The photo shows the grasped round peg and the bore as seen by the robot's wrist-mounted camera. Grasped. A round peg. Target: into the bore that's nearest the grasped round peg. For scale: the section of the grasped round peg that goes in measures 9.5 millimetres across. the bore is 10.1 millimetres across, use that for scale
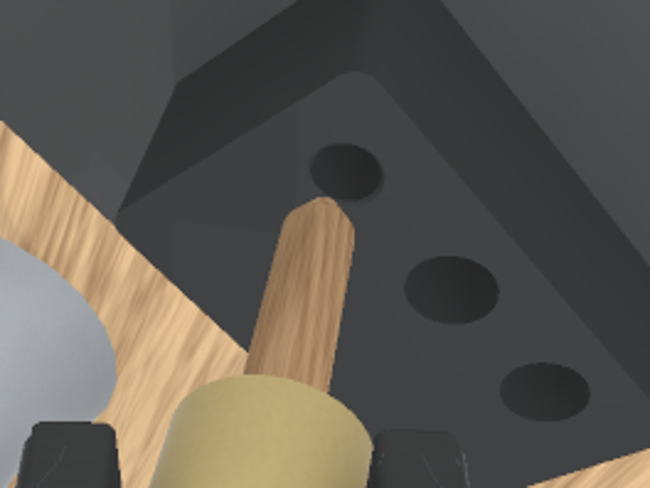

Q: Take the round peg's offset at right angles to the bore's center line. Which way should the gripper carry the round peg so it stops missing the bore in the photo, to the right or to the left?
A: It should carry it to the right.
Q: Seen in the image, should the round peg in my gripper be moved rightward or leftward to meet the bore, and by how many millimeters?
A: Rightward, 1.8 mm
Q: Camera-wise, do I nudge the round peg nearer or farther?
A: farther
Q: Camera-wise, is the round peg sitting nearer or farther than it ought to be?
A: nearer
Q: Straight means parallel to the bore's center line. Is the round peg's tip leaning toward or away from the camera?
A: It's leaning away from the camera.
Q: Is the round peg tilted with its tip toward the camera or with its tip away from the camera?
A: It's tilted 4° with its tip away from the camera.
